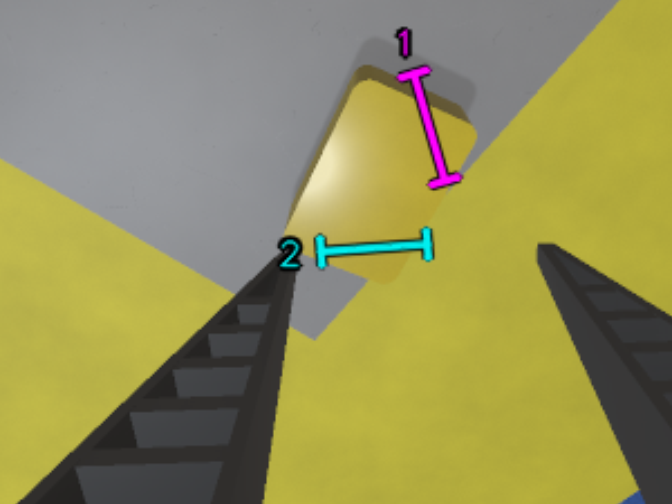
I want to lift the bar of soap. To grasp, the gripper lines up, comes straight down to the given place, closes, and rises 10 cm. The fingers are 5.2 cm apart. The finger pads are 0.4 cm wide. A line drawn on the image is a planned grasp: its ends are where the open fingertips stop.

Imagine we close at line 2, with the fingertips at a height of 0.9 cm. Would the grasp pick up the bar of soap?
No
